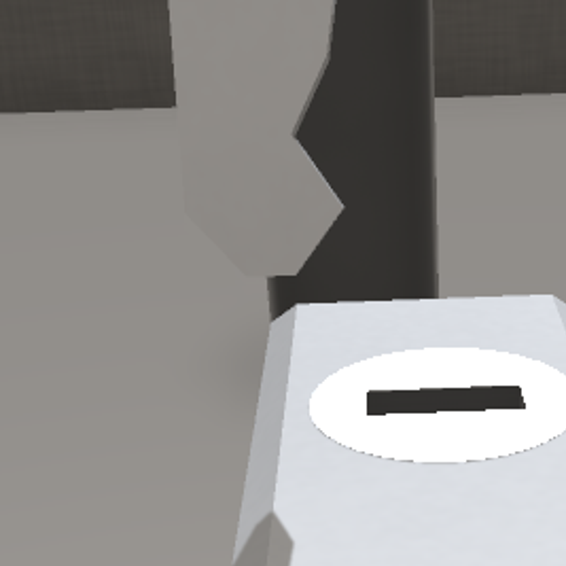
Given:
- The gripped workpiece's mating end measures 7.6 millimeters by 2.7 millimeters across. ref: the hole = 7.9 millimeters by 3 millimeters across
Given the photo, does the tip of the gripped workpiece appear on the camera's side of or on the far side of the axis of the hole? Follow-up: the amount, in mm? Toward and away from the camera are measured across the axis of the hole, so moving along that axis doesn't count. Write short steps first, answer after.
Bottom at (273, 274), hole at (445, 400)
Gap along the axis ≈ 6.5 mm
Pushed straight in, it lands at (284, 398)
Its miss has a component of 10.1 px away from the camera
Scale that way ≈ 8.24 px/mm
Offset = 10.1 / 8.24 = 1.2 mm
Answer: Far side, 1.2 mm
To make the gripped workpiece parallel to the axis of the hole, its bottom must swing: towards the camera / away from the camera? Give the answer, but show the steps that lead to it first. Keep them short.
If it were straight, the gripped workpiece would be seen about 71° from end-on
It's seen about 87° from end-on
Its tail end leans 87 - 71 = 16° away from the camera, so its bottom points towards the camera
Answer: Away
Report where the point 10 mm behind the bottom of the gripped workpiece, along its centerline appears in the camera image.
(259, 54)
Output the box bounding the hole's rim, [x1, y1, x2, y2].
[366, 385, 526, 416]
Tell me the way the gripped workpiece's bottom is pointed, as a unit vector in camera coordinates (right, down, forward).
[0.03, 0.97, 0.24]
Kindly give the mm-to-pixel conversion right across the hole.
20.0
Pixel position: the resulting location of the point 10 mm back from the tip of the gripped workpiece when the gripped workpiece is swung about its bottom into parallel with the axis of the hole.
(254, 57)
